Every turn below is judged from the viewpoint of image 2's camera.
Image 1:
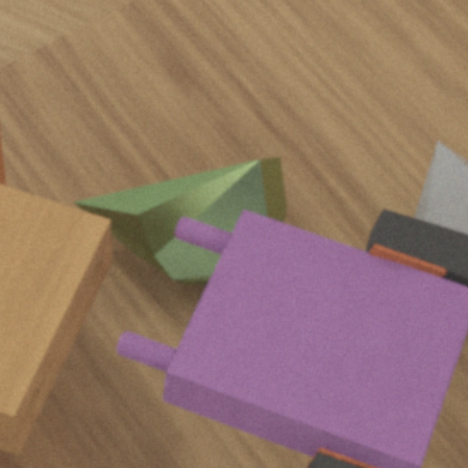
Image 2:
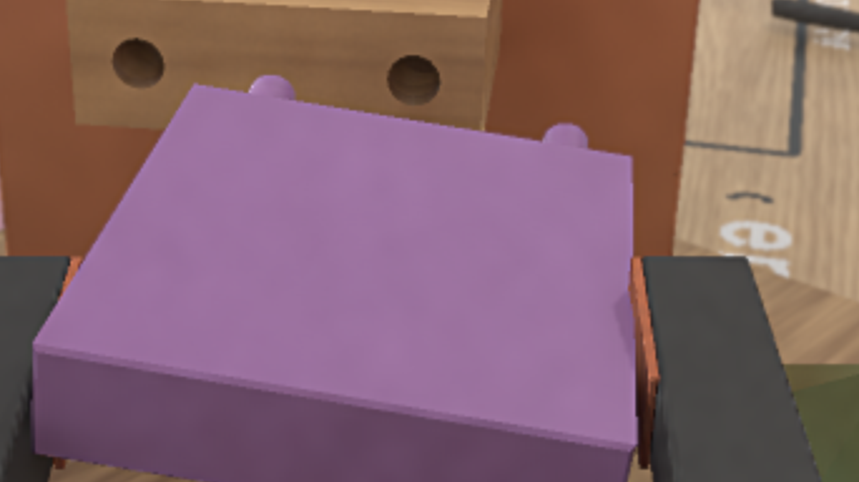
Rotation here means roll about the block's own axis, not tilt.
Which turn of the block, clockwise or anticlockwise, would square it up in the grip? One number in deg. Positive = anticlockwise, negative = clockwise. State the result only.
8

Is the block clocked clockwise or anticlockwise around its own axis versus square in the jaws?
clockwise
